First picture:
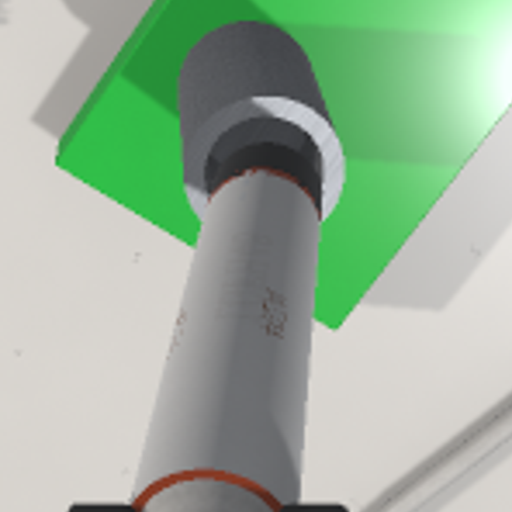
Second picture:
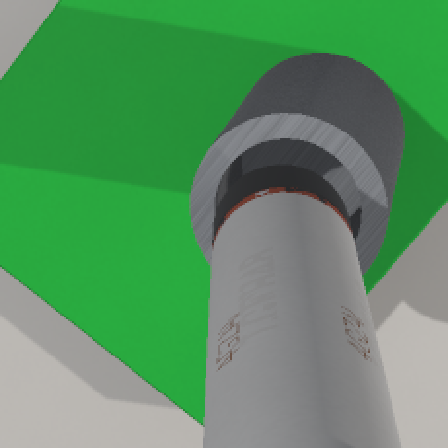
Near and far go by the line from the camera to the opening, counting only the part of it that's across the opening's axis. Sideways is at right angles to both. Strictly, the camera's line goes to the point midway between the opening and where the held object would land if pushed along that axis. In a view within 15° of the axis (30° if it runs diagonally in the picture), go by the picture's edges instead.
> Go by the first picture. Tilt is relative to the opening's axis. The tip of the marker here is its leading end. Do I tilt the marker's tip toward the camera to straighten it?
Yes.
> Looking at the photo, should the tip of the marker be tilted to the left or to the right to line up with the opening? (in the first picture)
To the left.
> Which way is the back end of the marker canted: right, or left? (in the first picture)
It's canted left.
